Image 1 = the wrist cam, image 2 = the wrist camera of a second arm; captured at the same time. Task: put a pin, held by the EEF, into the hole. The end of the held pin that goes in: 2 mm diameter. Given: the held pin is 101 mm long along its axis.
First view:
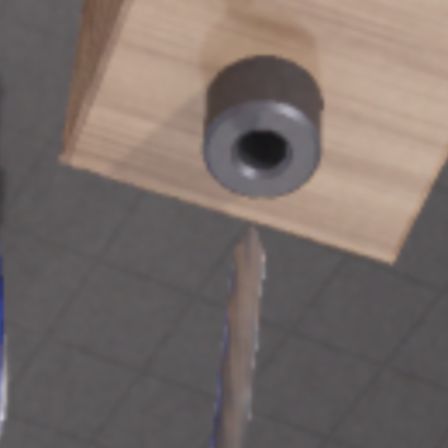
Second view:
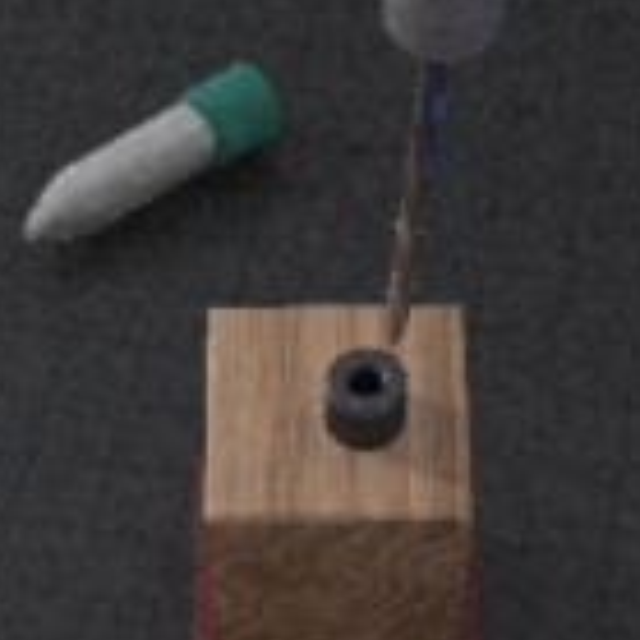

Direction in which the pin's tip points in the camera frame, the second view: [-0.03, 0.39, 0.92]
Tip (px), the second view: [393, 344]

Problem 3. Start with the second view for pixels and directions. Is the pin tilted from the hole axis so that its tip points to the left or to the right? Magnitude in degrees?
Left, 3°

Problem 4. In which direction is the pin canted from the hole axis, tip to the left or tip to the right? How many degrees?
Left, 3°
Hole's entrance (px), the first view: [261, 154]
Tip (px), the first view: [251, 227]

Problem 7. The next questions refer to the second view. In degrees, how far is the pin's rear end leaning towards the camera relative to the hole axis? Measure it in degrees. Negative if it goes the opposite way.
1

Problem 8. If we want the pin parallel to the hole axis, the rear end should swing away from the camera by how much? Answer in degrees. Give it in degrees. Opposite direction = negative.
1
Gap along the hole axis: 0.48 cm
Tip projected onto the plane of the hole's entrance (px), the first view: [254, 183]
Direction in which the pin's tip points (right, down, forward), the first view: [0.17, -0.64, 0.75]
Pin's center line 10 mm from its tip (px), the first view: [240, 330]
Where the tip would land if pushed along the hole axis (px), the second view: [391, 376]
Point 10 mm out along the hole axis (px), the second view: [369, 311]
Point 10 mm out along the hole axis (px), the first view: [257, 248]

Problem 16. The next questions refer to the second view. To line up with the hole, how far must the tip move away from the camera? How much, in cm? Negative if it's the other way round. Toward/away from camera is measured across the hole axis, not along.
-0.05

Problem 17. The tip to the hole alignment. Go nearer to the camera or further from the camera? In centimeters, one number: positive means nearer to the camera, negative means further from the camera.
0.05
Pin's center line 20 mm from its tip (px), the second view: [415, 197]
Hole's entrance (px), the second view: [366, 380]

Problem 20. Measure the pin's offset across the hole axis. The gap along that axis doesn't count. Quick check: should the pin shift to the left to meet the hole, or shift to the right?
It should shift to the left.

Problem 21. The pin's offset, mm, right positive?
2.3 mm

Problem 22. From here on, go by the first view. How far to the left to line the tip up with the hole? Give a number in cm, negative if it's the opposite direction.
-0.04
